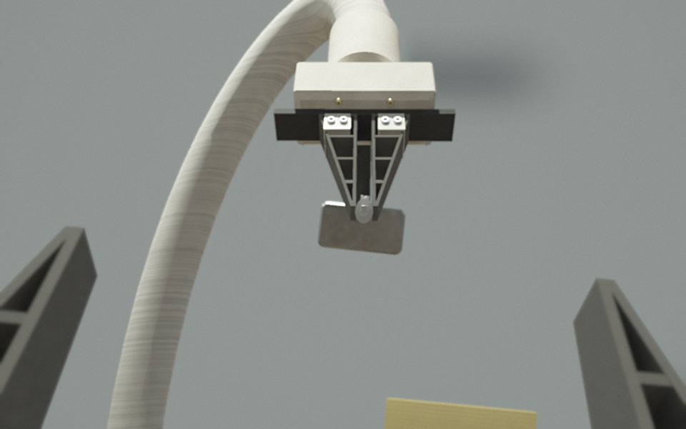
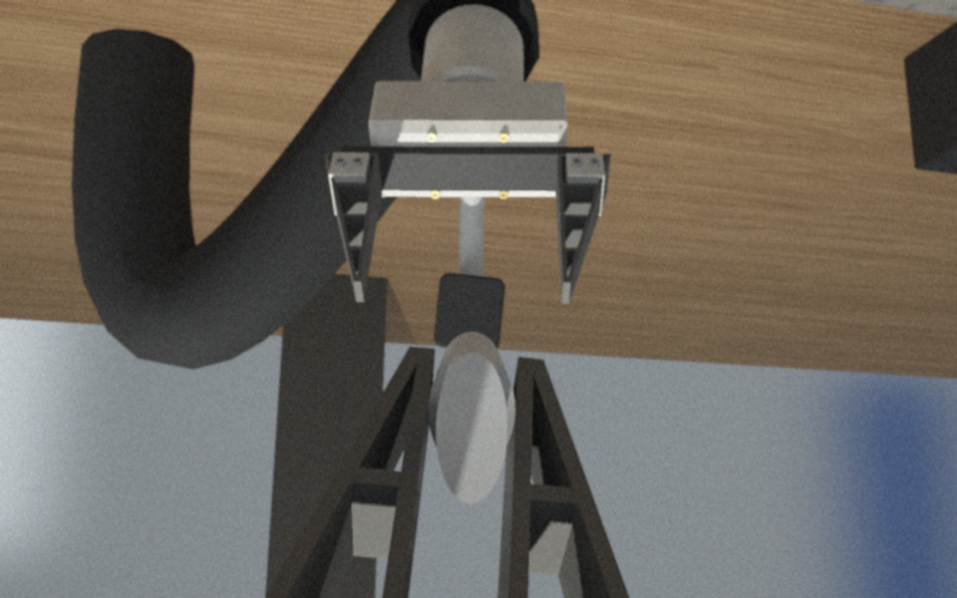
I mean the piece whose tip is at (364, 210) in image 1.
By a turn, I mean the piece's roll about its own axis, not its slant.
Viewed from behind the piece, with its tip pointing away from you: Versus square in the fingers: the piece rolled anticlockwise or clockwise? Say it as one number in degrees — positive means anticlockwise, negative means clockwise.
+4
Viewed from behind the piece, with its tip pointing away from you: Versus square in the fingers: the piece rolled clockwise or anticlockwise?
anticlockwise
